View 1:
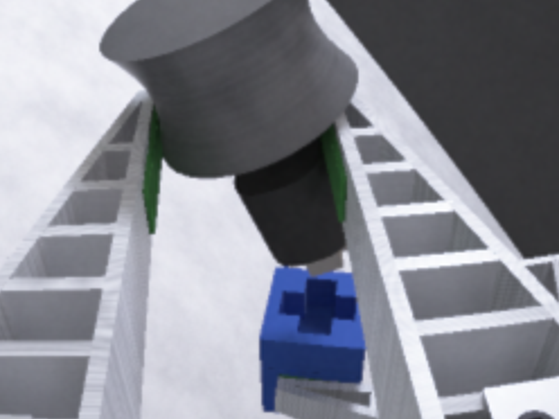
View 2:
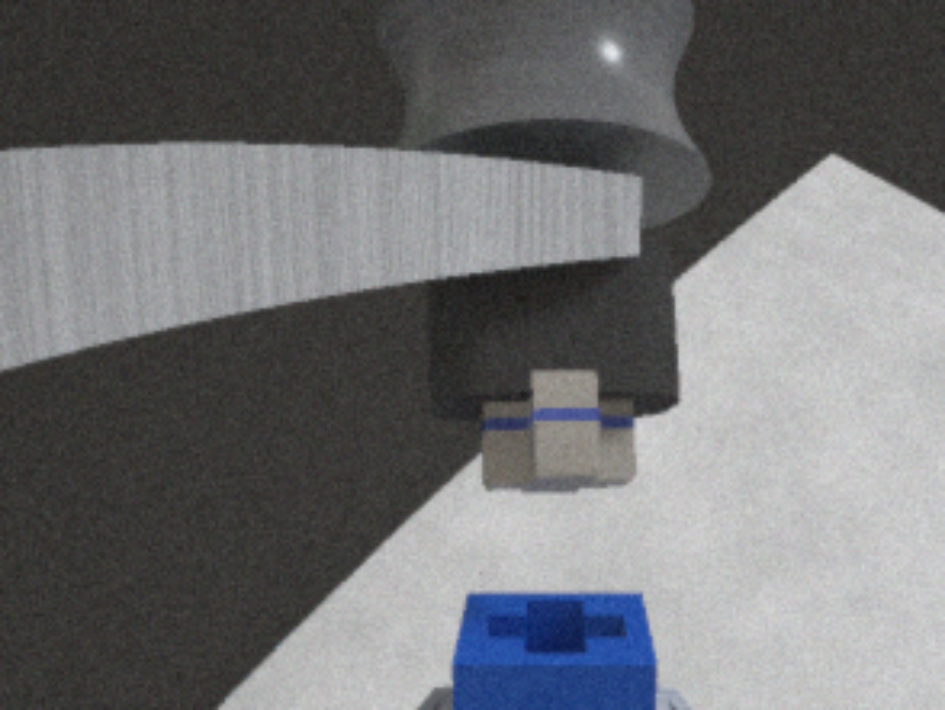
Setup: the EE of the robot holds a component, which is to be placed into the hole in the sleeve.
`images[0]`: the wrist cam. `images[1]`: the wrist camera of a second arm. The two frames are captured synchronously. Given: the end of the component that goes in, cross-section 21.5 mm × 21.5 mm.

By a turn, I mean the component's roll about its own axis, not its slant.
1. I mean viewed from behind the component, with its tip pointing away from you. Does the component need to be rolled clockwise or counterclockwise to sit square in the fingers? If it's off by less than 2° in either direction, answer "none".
counterclockwise
